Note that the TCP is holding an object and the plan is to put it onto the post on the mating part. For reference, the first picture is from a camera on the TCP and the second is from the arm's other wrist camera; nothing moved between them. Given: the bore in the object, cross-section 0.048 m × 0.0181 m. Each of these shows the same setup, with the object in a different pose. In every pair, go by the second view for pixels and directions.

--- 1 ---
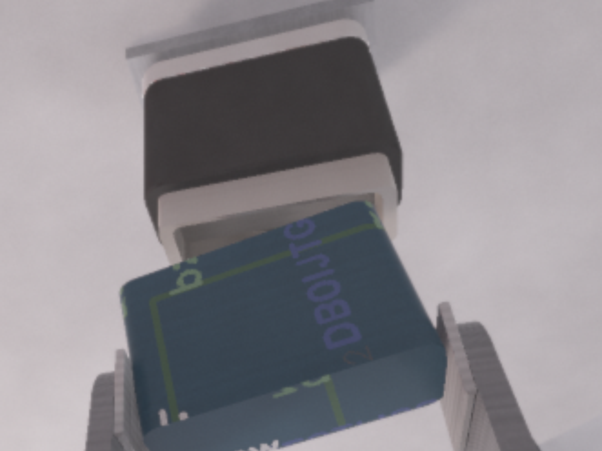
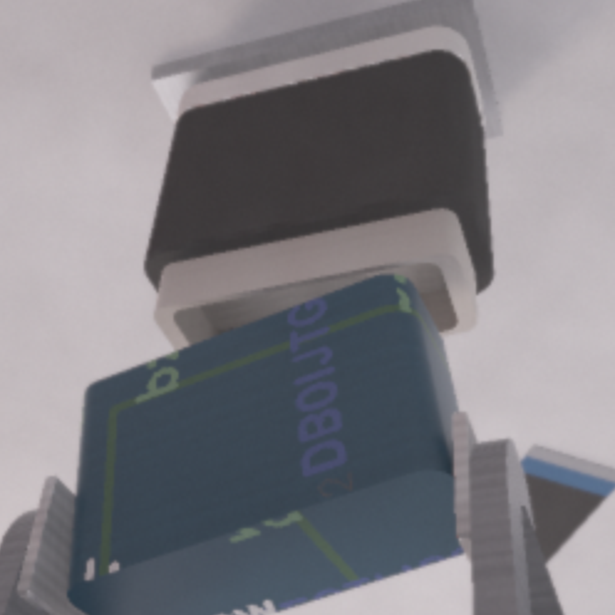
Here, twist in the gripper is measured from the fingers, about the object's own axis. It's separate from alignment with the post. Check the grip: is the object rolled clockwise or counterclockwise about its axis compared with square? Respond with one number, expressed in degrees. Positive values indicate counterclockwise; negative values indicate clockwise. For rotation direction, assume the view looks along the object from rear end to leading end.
5.1
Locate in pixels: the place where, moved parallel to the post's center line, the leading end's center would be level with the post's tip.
[271, 317]

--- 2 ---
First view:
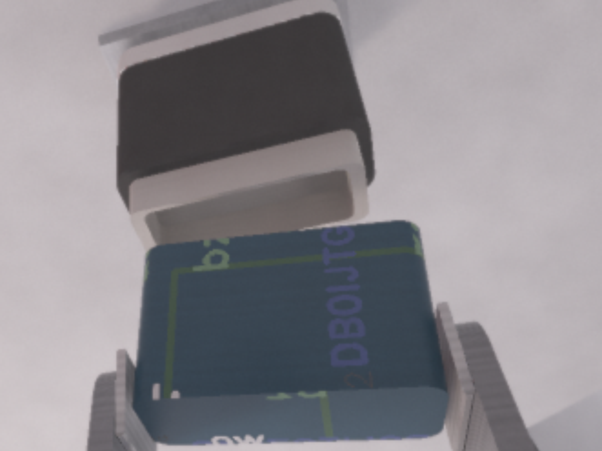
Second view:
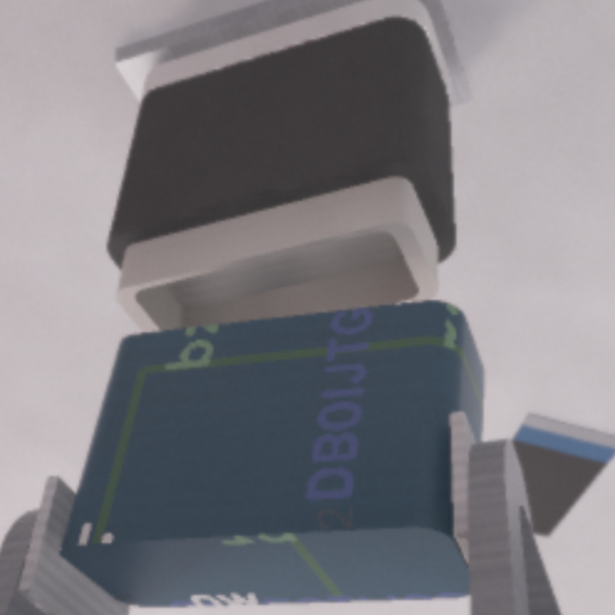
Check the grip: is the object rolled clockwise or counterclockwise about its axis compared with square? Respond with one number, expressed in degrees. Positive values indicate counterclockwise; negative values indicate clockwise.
0.1
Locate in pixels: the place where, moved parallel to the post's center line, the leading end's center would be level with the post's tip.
[306, 290]

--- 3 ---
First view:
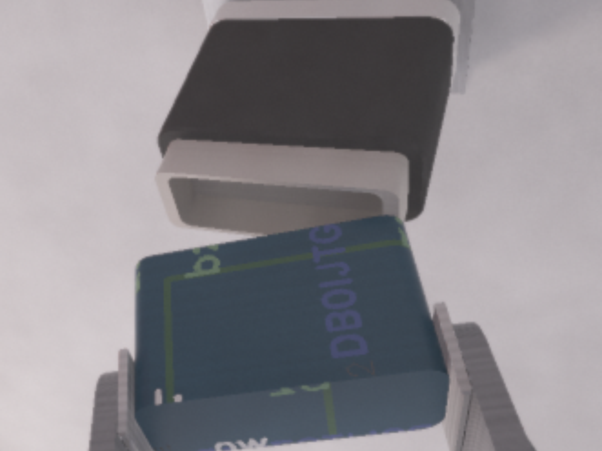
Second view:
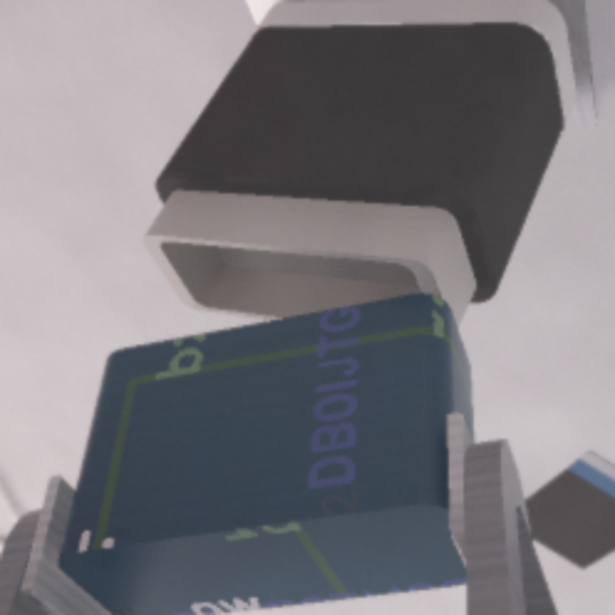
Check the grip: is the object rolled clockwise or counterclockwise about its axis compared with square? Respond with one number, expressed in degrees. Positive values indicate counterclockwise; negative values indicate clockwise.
0.0
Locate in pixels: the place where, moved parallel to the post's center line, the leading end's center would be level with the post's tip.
[314, 317]

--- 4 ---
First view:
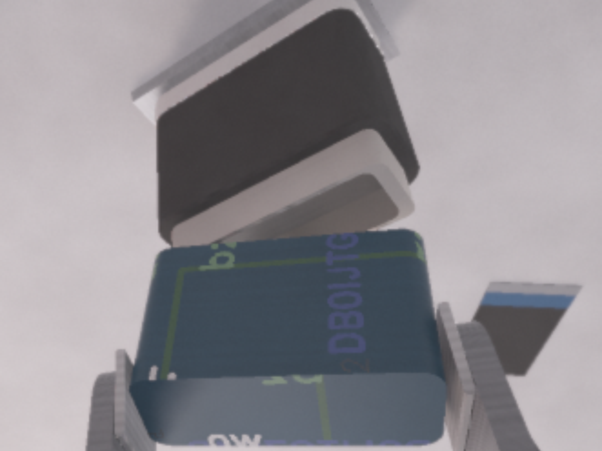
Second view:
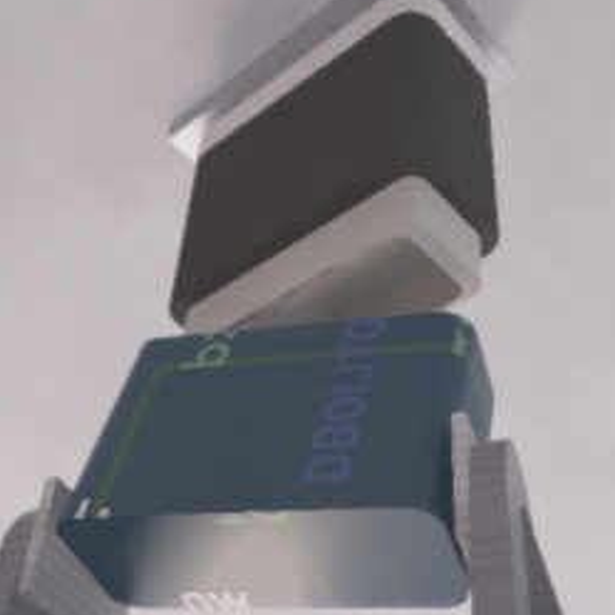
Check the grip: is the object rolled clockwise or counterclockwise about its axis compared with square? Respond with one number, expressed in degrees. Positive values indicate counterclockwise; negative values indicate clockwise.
-0.5
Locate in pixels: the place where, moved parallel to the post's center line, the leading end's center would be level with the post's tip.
[317, 335]
